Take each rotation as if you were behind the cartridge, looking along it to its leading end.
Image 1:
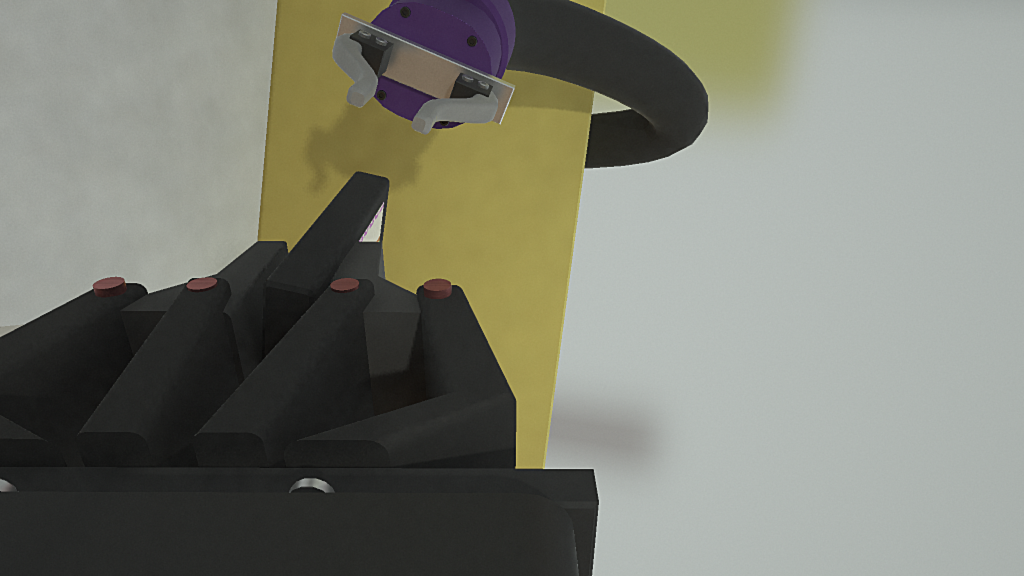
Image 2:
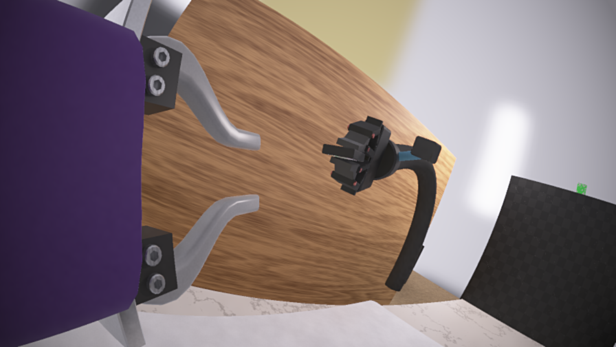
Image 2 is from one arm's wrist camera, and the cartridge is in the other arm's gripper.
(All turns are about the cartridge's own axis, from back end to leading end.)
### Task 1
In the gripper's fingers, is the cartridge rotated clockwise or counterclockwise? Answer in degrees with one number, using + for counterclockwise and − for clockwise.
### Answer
-12

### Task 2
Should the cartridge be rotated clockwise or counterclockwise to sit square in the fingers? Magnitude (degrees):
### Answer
Counterclockwise, 12°
